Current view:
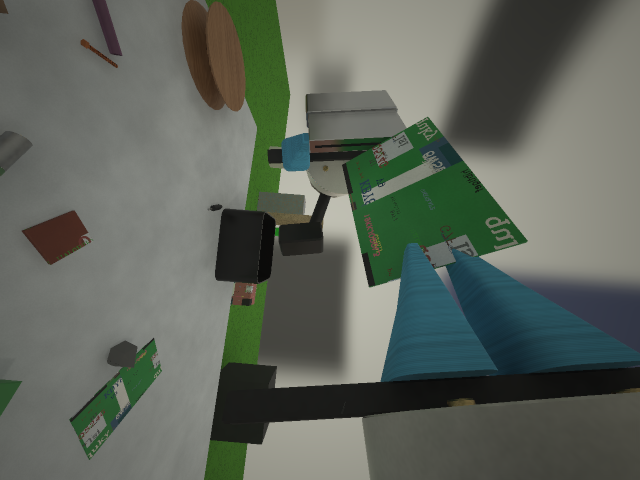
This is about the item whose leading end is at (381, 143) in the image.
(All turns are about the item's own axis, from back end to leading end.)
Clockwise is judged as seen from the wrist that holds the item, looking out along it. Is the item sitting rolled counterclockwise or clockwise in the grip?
counterclockwise
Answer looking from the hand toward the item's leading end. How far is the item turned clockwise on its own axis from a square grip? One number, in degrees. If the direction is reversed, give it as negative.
-30.6
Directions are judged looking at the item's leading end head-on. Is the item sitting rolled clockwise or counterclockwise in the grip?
clockwise
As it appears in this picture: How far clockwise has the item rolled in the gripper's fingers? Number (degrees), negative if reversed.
-30.6
